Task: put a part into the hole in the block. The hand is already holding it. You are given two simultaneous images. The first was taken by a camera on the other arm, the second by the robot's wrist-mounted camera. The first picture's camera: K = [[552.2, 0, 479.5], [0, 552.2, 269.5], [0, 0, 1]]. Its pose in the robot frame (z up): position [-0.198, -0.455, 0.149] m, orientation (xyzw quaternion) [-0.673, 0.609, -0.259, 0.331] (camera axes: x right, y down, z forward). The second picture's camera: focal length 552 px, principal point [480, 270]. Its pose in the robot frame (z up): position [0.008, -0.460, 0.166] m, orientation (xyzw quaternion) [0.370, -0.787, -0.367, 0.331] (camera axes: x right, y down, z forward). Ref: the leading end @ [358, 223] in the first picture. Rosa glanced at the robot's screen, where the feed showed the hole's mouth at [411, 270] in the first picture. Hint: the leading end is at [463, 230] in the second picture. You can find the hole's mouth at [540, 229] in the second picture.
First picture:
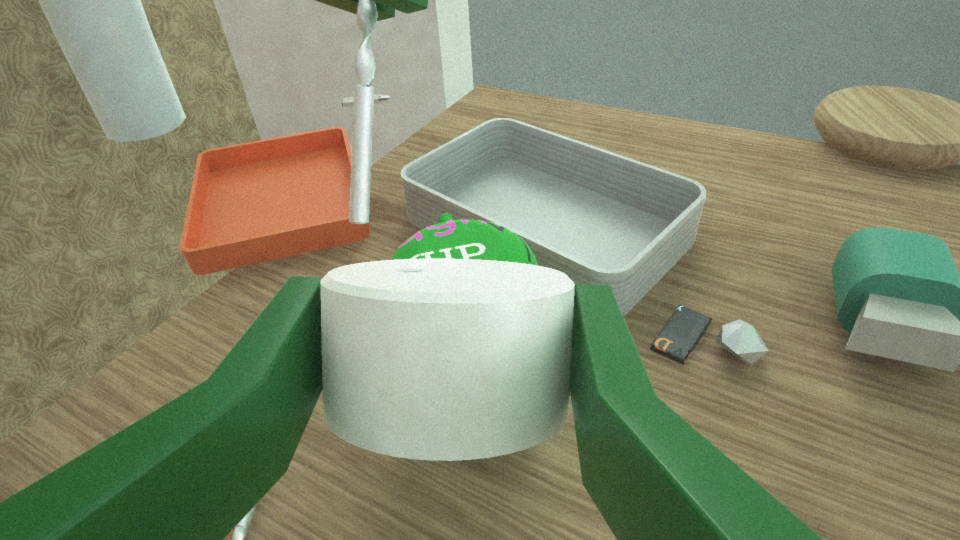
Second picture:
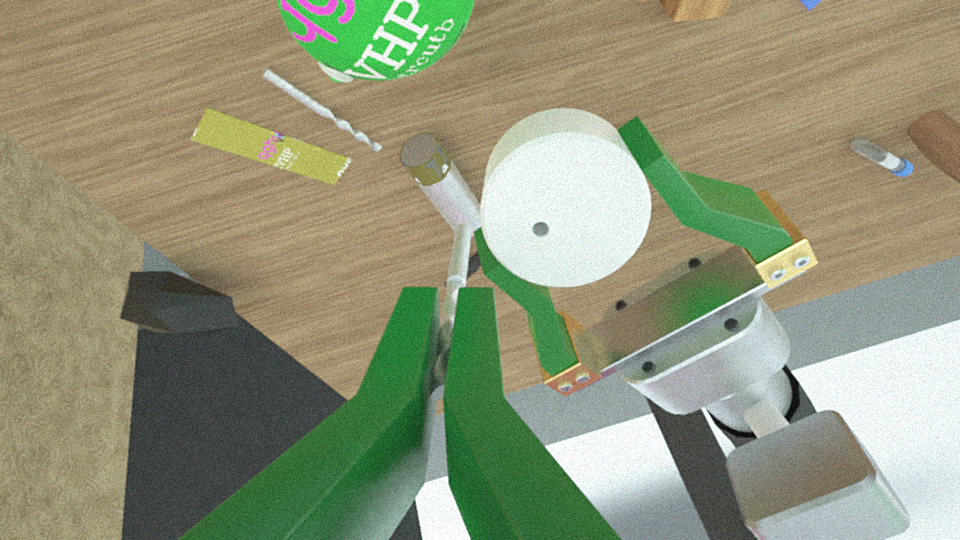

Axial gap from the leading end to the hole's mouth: 8 mm
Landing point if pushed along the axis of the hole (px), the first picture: [359, 259]
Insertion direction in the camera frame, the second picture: [0.07, -0.51, 0.86]

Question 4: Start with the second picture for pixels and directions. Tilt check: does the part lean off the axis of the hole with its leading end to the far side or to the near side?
Far side
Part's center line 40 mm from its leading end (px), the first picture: [366, 32]

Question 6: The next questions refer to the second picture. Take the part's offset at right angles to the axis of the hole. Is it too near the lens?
Yes

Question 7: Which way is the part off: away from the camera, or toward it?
toward
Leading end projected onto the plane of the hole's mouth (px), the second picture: [466, 217]

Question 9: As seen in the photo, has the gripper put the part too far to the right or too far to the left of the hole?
It has put it too far to the left.

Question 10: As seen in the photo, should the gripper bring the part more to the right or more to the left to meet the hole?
It should bring it more to the right.
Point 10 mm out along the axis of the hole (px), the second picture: [541, 246]
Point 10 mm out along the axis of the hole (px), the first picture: [411, 218]
